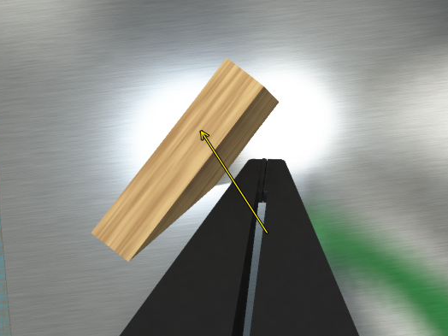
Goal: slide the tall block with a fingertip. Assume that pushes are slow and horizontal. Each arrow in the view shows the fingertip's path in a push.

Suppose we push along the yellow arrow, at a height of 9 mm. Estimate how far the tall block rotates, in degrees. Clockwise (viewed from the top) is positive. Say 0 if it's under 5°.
48
